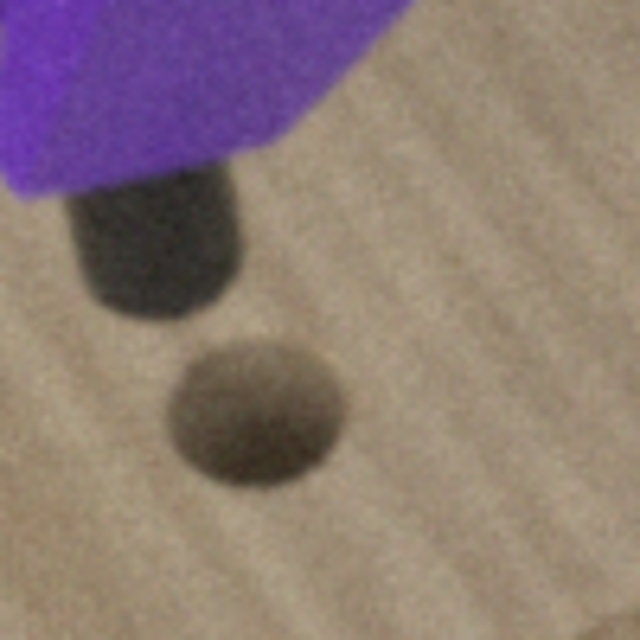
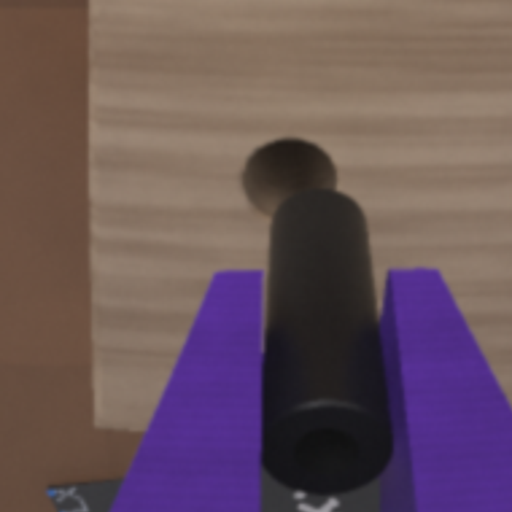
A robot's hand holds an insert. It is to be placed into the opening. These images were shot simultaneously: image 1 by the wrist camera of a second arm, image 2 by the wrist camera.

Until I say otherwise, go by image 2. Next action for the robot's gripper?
Shift the insert 1.9 mm left and 1.8 mm away from the camera. Then slide it straight in.
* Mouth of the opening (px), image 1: [256, 408]
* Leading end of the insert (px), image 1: [160, 251]
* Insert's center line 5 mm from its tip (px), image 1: [146, 183]
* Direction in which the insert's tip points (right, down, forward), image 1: [-0.06, 0.51, 0.86]
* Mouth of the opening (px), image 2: [290, 182]
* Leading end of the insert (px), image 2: [318, 229]
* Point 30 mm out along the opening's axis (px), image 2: [293, 415]
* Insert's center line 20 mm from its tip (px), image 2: [324, 403]
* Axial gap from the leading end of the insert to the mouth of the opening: 11.3 mm
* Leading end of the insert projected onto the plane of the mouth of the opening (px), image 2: [314, 161]
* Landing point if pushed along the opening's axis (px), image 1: [193, 398]
